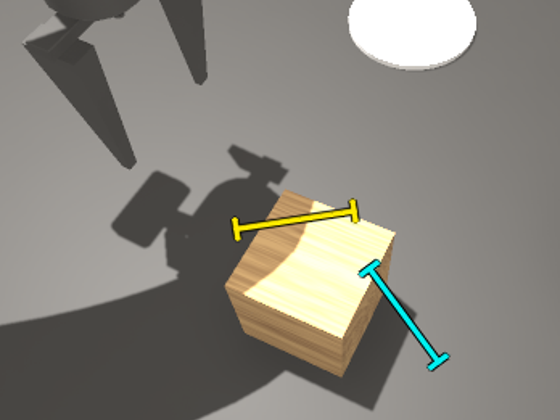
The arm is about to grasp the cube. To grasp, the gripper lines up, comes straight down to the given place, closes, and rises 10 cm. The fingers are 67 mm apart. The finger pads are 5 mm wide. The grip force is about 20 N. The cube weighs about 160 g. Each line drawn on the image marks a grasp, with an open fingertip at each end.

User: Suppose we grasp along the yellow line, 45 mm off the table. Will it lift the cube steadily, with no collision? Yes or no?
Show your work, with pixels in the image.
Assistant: Open fingertips: [236, 229] and [354, 210]
Way in: clear.
The fingers overlap it by 19 mm from their tips.
They meet a corner or a slope.
That's too steep for friction to hold.
Answer: No
